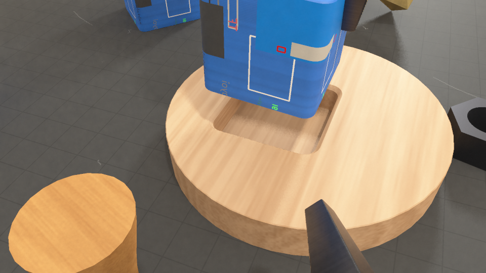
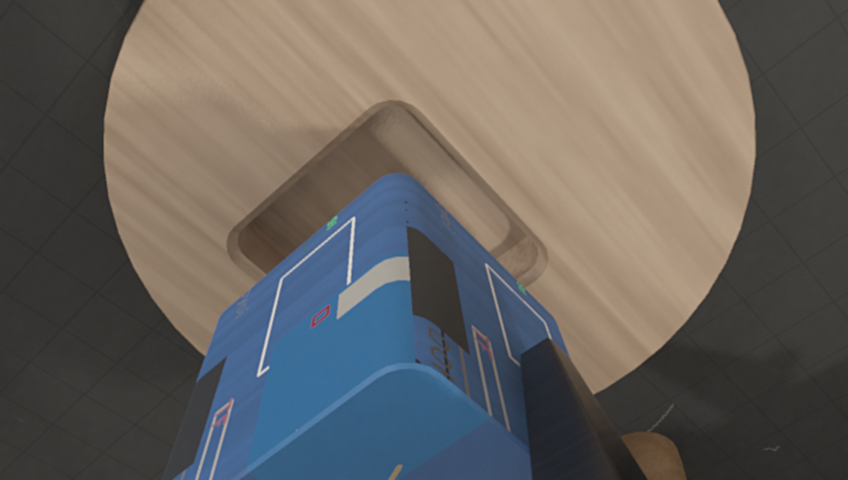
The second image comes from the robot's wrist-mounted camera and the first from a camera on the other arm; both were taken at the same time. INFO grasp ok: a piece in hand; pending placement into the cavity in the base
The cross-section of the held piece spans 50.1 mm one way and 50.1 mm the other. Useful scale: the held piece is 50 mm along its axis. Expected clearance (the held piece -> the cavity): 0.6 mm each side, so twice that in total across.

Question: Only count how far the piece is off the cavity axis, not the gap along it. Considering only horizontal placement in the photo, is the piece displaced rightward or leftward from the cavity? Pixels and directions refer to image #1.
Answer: It's displaced leftward.
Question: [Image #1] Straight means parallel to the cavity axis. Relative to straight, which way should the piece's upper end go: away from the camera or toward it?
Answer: Its upper end should go away from the camera.
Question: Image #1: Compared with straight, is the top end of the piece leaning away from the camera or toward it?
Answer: Toward
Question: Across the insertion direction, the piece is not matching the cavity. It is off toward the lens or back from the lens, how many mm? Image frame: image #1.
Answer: Toward the lens, 2.5 mm.
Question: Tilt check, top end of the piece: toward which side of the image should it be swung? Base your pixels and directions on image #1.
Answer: Left
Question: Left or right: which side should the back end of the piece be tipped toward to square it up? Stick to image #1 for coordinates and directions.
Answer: Left
